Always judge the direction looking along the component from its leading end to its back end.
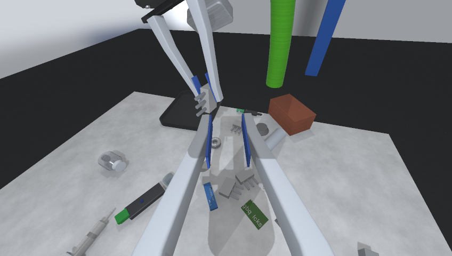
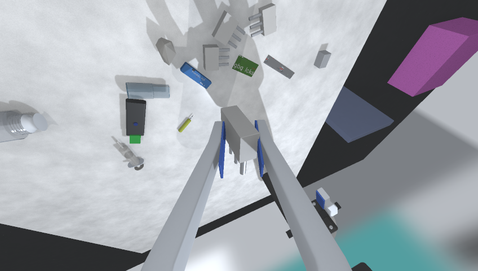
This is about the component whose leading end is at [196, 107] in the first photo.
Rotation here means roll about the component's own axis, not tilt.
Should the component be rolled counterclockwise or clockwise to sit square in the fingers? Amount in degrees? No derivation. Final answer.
22° counterclockwise
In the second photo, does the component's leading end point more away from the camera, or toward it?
Away
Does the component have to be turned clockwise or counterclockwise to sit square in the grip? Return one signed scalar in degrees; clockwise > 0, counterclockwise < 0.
-22
